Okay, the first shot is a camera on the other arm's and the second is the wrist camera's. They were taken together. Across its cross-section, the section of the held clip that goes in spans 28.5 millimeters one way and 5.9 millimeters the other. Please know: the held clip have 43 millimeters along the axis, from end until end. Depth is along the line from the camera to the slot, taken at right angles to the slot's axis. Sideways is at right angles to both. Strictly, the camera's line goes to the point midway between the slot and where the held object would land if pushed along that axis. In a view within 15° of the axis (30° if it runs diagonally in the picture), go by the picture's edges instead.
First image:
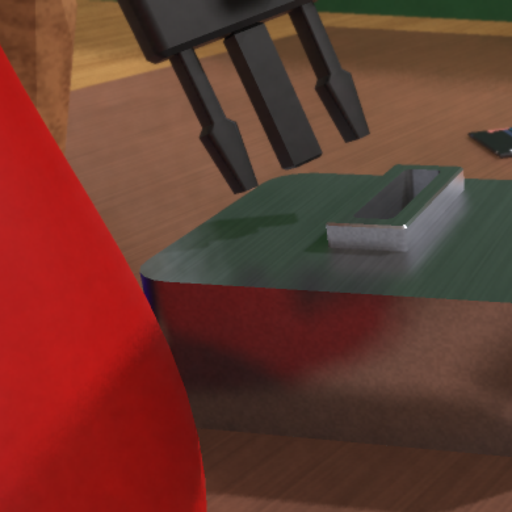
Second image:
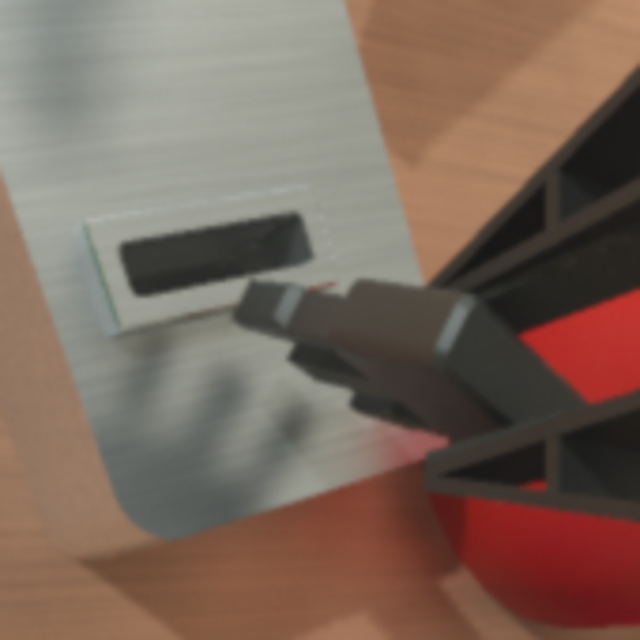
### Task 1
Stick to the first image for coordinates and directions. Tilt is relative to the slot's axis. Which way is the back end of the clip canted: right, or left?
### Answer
It's canted left.
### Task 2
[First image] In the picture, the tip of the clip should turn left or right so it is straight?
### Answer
left
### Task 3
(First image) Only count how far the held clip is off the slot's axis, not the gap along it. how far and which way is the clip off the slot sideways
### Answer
16.1 mm left
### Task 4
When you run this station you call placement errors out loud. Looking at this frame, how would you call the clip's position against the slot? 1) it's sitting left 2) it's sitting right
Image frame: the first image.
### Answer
1
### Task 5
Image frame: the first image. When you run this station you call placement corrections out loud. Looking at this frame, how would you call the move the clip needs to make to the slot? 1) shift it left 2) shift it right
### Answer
2
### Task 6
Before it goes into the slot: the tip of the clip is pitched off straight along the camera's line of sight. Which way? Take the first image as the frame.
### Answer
Toward the lens
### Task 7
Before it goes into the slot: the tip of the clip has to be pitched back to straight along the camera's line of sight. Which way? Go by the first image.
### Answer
Away from the lens
